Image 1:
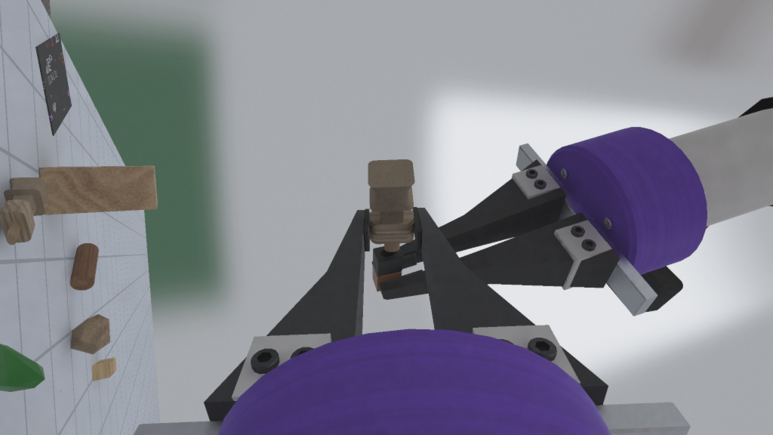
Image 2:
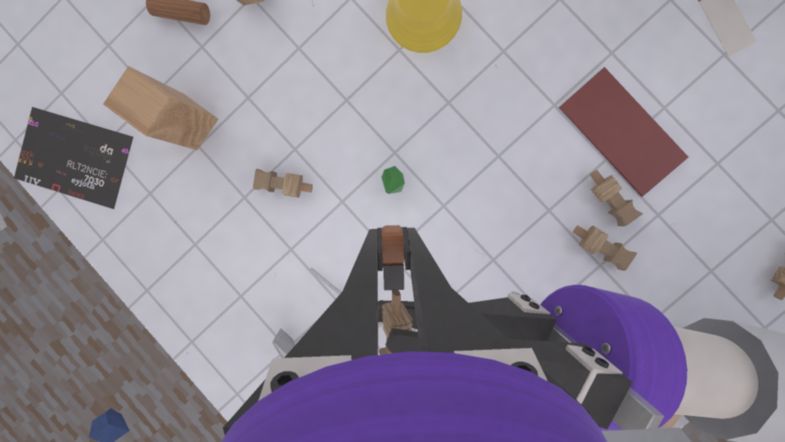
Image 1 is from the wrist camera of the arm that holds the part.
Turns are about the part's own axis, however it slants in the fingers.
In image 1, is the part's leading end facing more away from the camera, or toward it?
away
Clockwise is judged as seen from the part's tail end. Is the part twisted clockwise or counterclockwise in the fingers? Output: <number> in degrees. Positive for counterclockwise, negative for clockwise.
0
